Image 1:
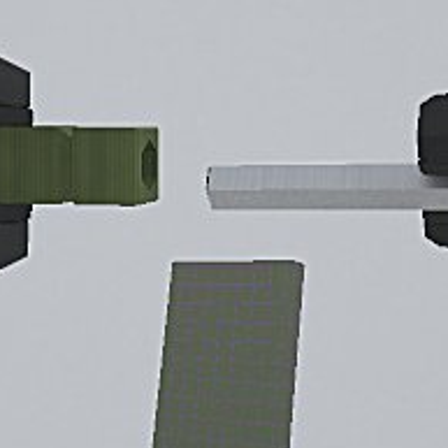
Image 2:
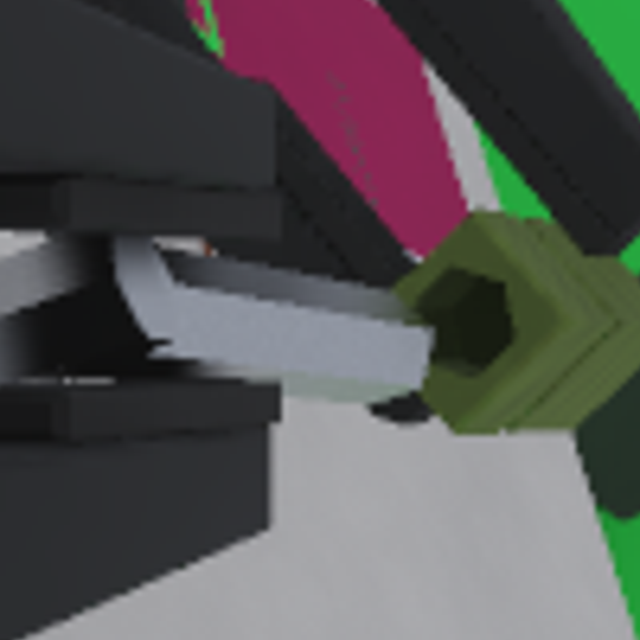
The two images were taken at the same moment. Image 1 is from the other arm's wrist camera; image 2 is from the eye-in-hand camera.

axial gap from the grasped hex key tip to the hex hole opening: 8 mm
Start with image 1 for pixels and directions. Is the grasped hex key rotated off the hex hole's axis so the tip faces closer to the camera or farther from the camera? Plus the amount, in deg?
farther, 2°
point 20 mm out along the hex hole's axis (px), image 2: [327, 314]
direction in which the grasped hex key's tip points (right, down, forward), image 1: [-0.94, 0.02, 0.34]
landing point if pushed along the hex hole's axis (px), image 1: [149, 184]
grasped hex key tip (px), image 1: [212, 185]
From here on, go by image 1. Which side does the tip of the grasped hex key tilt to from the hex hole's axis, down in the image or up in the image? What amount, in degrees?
down, 1°
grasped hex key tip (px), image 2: [384, 349]
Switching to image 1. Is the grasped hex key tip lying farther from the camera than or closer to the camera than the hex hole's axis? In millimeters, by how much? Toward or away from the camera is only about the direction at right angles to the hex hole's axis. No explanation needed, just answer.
0 mm
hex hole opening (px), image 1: [149, 165]
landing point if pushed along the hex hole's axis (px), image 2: [432, 350]
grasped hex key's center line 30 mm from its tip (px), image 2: [136, 311]
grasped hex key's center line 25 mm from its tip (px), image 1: [435, 184]
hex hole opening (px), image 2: [462, 322]
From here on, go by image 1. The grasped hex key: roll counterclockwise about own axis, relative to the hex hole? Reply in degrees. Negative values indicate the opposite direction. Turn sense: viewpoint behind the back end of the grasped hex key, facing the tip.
-24
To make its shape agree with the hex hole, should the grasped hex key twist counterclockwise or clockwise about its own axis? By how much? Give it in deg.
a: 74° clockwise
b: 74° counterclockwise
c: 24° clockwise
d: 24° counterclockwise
d
